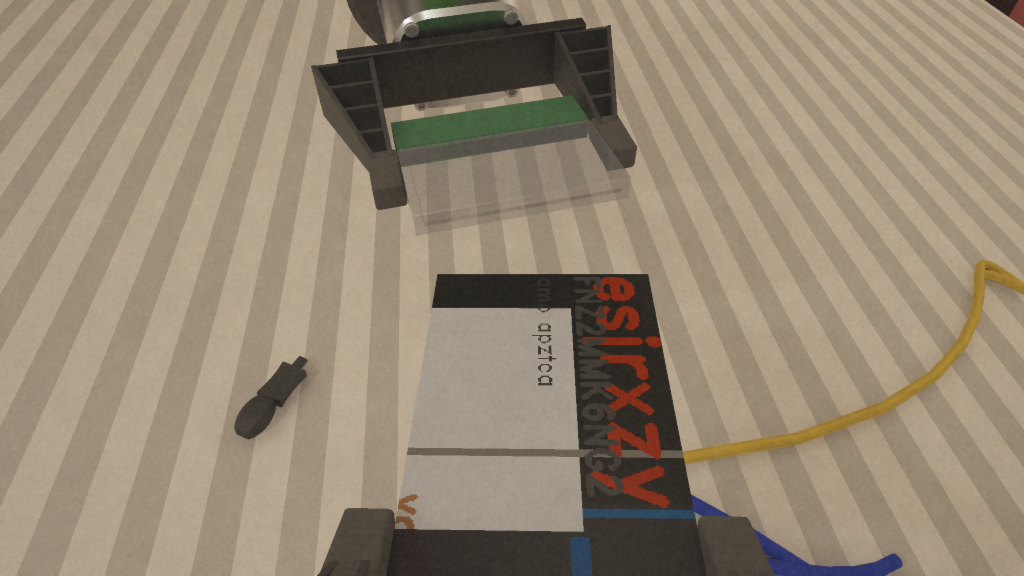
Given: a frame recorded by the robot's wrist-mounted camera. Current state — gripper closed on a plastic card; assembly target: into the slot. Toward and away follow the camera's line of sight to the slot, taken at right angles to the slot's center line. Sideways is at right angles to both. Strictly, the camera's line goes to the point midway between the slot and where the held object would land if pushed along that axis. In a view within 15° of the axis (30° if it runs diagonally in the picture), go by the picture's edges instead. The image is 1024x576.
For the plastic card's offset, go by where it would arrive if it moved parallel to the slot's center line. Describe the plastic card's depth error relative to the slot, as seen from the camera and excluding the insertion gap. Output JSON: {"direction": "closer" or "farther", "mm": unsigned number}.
{"direction": "farther", "mm": 8.7}

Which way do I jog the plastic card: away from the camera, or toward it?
toward

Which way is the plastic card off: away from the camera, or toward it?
away

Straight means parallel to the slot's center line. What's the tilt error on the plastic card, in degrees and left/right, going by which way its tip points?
15° right

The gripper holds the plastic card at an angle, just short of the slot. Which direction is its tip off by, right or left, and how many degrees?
Right, 15 degrees

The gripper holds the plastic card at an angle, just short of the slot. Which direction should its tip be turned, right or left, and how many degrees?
Left, 15 degrees

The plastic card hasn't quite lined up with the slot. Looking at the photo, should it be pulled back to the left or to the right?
It should be pulled back to the right.

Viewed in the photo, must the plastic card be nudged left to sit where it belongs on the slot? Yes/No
No
